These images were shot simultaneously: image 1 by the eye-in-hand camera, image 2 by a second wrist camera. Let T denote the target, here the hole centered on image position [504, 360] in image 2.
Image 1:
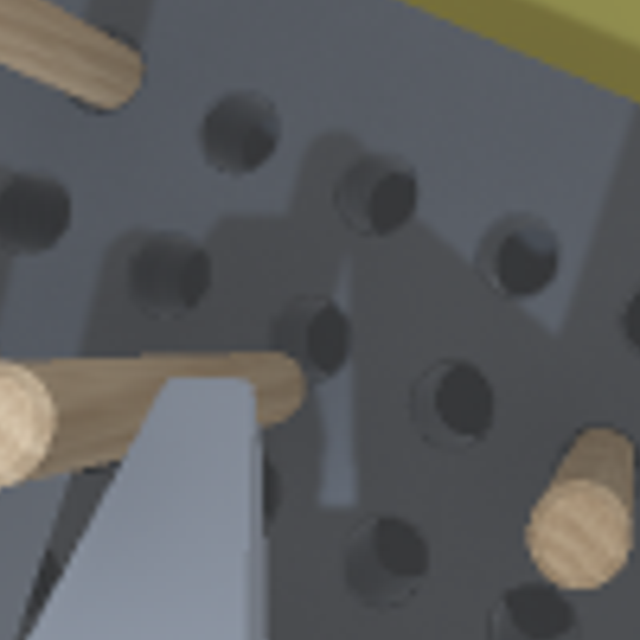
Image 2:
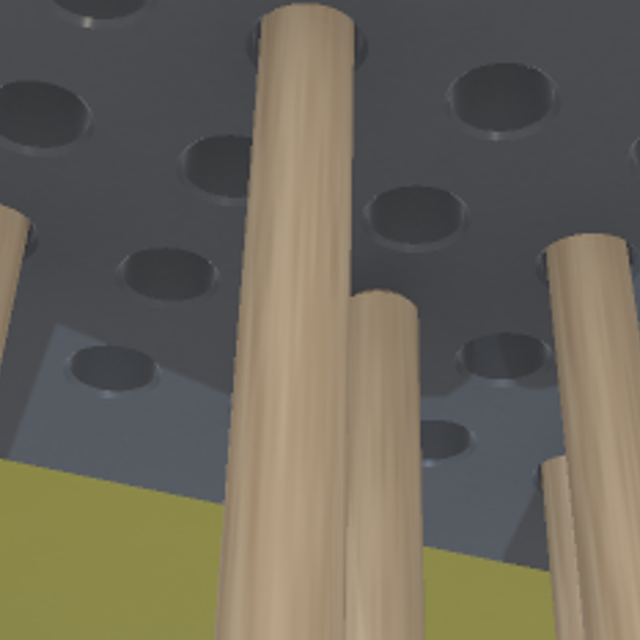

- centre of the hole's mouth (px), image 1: (168, 275)
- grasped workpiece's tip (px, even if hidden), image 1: (271, 387)
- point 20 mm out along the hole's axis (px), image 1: (103, 266)
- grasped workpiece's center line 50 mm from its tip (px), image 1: (106, 409)
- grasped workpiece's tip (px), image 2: (377, 307)
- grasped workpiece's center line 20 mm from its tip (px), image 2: (377, 551)
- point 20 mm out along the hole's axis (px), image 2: (520, 596)
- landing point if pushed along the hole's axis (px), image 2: (377, 290)
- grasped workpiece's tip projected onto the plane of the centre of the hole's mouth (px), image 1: (275, 387)
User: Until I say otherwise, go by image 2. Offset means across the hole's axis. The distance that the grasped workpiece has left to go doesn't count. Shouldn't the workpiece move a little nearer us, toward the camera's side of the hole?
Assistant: No
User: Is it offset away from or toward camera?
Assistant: Toward
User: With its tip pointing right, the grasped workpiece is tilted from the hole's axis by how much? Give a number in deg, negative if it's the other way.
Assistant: 0
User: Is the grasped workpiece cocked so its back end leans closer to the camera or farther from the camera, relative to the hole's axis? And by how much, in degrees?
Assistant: 0°
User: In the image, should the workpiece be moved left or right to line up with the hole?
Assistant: Right
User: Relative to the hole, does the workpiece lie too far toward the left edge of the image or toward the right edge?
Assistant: It lies too far toward the left edge.
